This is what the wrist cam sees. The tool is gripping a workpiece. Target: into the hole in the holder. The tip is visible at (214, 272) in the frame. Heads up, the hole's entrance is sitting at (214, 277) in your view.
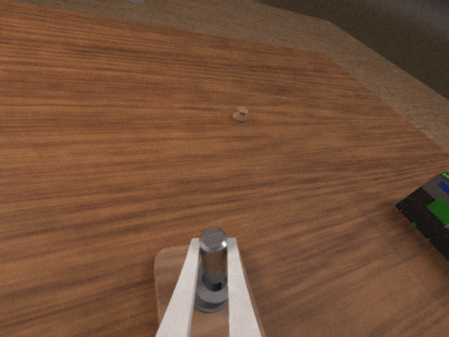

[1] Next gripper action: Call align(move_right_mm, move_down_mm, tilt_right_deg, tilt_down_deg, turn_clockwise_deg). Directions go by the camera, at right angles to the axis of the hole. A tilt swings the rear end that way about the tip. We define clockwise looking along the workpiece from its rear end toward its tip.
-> align(0.5, 2.3, 15, 5, 0)
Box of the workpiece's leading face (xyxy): [205, 263, 224, 282]
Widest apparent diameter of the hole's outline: 27 px
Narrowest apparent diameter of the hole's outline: 24 px
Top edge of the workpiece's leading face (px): (215, 263)
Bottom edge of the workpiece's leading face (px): (214, 282)
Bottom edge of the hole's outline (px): (213, 291)
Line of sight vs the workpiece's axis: 24.7°
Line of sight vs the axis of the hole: 22.9°
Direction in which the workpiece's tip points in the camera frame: [-0.01, 0.75, 0.66]
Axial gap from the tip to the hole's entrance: 3.3 mm
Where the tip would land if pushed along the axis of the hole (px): (213, 274)
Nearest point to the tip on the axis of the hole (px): (215, 276)
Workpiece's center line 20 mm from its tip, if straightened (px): (222, 261)
